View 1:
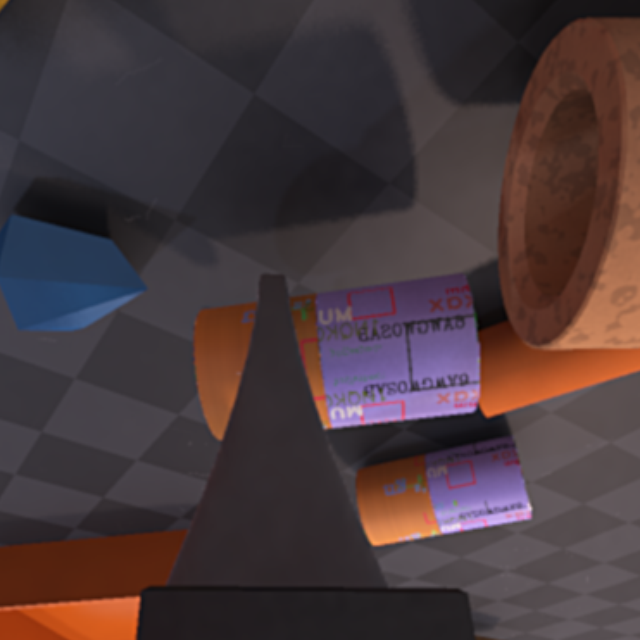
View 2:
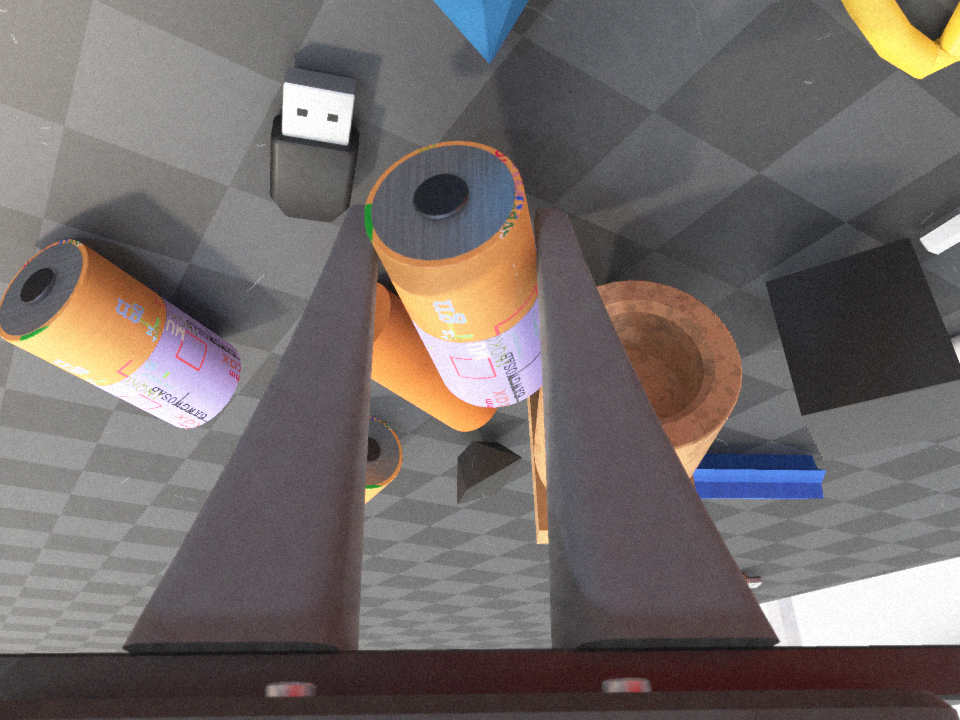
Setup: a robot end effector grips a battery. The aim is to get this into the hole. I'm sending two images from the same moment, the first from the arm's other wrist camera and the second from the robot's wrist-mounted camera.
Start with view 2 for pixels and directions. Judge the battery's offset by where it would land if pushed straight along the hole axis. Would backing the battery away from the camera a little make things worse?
No
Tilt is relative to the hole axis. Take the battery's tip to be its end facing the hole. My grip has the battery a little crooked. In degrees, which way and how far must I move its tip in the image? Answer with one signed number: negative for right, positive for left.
9.5°
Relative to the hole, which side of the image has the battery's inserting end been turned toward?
Right
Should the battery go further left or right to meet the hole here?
right
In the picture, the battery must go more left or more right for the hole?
More right
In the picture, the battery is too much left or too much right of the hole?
Too much left
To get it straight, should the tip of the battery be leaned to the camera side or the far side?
Lean it 2.4° to the camera side.
